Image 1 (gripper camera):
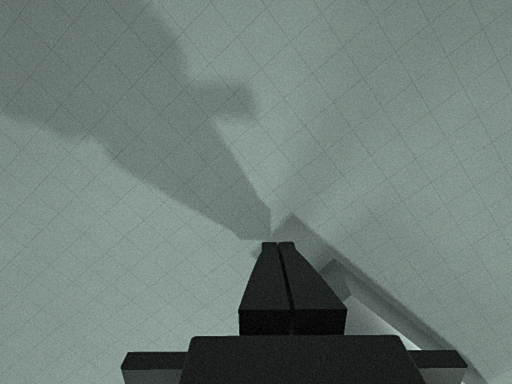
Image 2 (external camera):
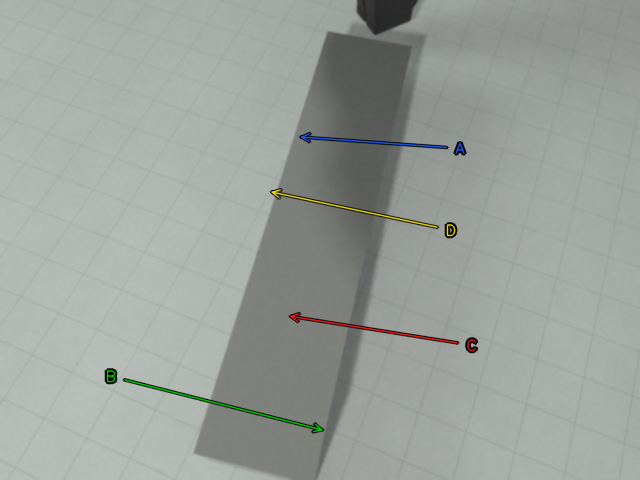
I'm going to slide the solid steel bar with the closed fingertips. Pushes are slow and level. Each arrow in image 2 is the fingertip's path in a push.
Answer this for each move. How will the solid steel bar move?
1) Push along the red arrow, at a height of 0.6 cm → It slides, and turns clockwise by about 25° (seen from above).
